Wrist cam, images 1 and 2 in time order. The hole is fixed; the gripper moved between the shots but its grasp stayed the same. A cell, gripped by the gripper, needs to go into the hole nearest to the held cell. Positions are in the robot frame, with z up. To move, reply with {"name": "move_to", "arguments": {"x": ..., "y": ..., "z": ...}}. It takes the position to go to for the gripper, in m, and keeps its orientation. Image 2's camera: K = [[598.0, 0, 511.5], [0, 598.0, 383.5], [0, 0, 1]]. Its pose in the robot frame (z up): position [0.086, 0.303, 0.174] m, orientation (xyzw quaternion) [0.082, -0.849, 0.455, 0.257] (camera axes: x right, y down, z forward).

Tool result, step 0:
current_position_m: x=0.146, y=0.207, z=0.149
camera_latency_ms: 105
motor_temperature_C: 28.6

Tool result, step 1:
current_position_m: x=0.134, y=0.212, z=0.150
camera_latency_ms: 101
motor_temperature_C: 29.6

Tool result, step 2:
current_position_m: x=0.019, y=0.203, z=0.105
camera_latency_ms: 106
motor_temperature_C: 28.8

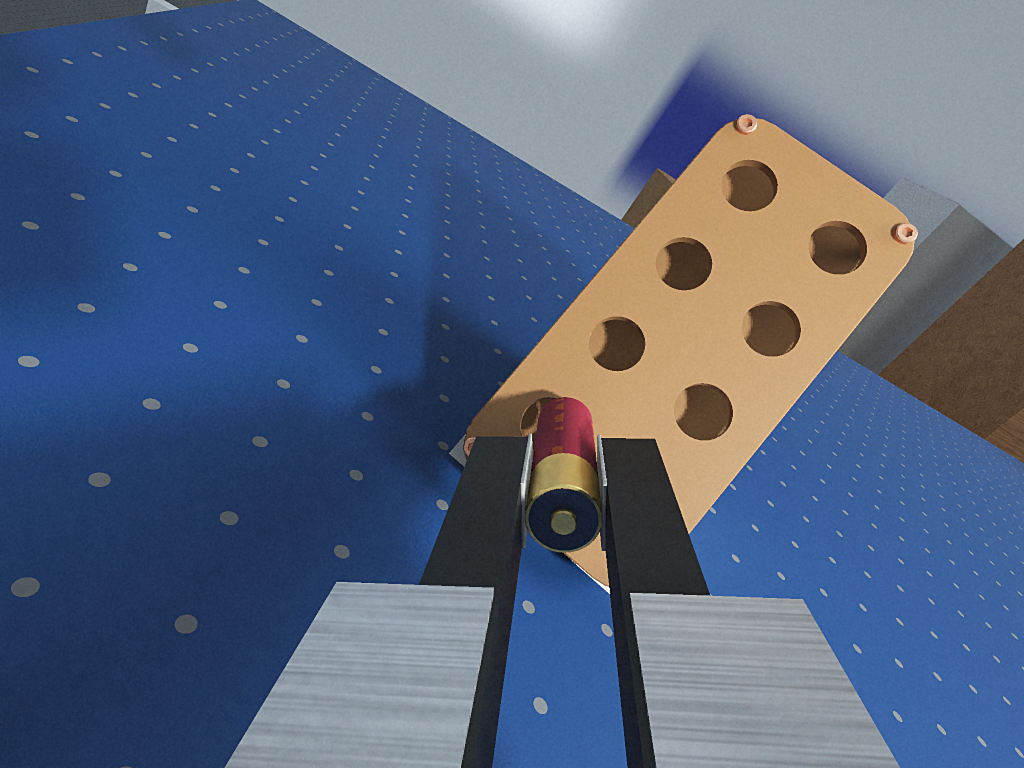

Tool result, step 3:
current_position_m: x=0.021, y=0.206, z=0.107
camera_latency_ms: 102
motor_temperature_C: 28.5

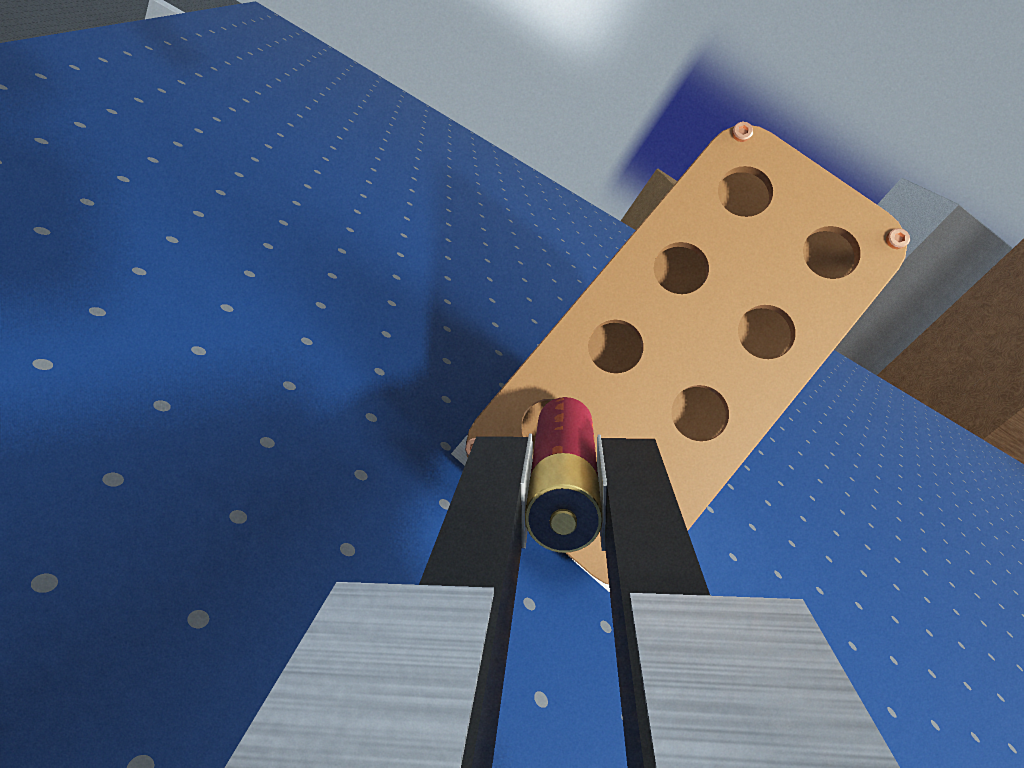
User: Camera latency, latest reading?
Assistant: 102 ms

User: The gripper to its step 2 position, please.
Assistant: {"name": "move_to", "arguments": {"x": 0.019, "y": 0.203, "z": 0.105}}
